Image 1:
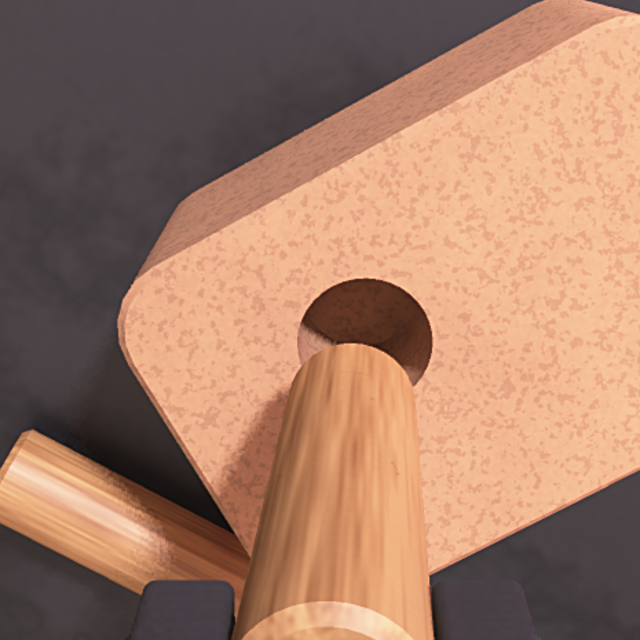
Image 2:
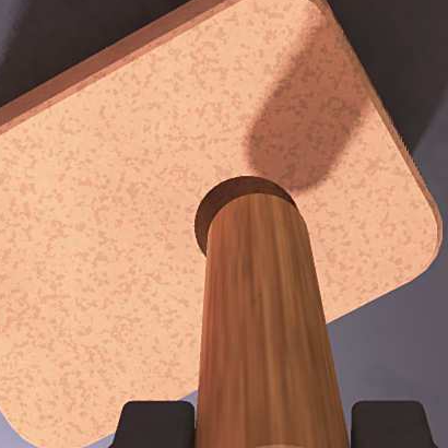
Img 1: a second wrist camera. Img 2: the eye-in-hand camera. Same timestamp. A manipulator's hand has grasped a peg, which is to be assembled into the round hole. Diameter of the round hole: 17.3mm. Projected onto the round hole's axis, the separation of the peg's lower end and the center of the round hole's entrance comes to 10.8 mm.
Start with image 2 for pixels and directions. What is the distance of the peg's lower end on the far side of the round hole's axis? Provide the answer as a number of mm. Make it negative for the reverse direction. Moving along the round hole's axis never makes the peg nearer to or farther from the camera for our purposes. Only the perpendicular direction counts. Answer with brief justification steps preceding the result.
Image 2: tip at x=258, y=237, round hole at x=247, y=226
Image 1: tip at x=351, y=401, round hole at x=365, y=343
Let g be the gap along the axis, d the offset away from image 2's camera, and s the offset to the right in image 2
s ≈ 1.7 mm
In image 2 it looks 1.4 mm out along the axis: 0.39 g + 0.92 d - 0.01 s = 1.4
In image 1 it looks 6.6 mm out along the axis: 0.37 g - 0.92 d - 0.13 s = 6.6
Solving: g = 10.8 mm, d = -3.1 mm
Final answer: -3.1
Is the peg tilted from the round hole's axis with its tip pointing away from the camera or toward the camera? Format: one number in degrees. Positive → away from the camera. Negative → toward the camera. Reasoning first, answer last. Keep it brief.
Tip at x=258, y=237
30 mm back along its center line: x=265, y=356
If it were straight, that would be at x=253, y=344
The difference has a component of 11.6 px away from the camera
At about 8.07 px/mm, that's 11.6 / 8.07 = 1.4 mm
Its back end leans asin(1.4 / 30) = 3° that way, so its tip points toward the camera
Final answer: -3
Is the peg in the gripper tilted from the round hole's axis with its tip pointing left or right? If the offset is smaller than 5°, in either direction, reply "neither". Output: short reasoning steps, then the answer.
Tip at x=258, y=237
30 mm back along its center line: x=265, y=356
If it were straight, that would be at x=253, y=344
The difference has a component of 13.0 px right
At about 8.84 px/mm, that's 13.0 / 8.84 = 1.5 mm
Its back end leans asin(1.5 / 30) = 3° that way, so its tip points left
Final answer: neither
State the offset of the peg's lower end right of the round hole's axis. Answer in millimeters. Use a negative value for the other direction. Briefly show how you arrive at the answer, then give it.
Tip at x=258, y=237, round hole at x=247, y=226
Gap along the axis ≈ 10.8 mm
Pushed straight in, it lands at x=259, y=209
Its miss has a component of 10.4 px right
Scale that way ≈ 6.22 px/mm
Offset = 10.4 / 6.22 = 1.7 mm
Final answer: 1.7
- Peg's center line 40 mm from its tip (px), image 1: x=337, y=590
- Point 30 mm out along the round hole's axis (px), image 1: x=373, y=456
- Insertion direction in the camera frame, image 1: [0.00, -0.19, 0.98]
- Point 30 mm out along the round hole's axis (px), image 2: x=240, y=320
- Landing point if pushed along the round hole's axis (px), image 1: x=350, y=364
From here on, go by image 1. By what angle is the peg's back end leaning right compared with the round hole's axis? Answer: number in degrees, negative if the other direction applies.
-2
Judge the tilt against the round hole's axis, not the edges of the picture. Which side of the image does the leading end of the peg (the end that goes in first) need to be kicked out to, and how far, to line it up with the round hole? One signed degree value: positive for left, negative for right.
2°
